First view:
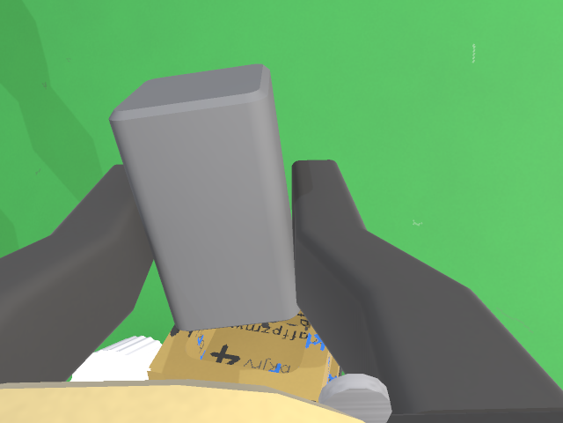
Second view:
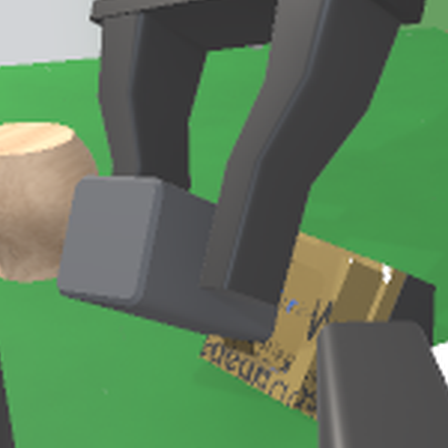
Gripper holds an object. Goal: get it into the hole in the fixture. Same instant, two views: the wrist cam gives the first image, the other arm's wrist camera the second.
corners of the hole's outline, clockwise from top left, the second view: (257, 244), (328, 274), (286, 380), (218, 344)
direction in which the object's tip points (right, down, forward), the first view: [0.14, 0.87, 0.47]
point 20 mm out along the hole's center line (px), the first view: (249, 257)
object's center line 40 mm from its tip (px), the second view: (128, 245)
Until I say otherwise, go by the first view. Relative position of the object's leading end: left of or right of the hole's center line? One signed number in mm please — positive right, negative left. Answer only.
-2
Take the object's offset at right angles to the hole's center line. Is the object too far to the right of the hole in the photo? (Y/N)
N
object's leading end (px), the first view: (241, 289)
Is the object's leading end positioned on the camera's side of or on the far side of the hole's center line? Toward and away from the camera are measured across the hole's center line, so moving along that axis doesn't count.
camera's side
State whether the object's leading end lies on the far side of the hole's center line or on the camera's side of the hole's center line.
camera's side
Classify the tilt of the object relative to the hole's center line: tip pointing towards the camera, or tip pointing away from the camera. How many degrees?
towards, 2°
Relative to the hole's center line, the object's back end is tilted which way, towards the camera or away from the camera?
away
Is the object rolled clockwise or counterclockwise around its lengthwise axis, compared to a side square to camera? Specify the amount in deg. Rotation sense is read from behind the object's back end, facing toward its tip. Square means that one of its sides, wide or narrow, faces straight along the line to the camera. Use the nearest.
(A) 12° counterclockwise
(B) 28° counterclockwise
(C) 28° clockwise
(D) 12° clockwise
D
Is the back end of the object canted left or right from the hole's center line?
left
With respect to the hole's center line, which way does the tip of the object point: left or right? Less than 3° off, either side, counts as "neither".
right
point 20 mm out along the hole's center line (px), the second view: (215, 291)
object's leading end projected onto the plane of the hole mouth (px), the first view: (244, 332)
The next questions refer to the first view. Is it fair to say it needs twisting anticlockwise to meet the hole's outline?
No
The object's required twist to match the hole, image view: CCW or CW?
CW
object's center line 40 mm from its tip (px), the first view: (204, 122)
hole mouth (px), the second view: (271, 310)
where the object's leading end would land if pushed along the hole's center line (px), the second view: (279, 298)
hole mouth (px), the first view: (254, 322)
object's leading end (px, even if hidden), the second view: (243, 285)
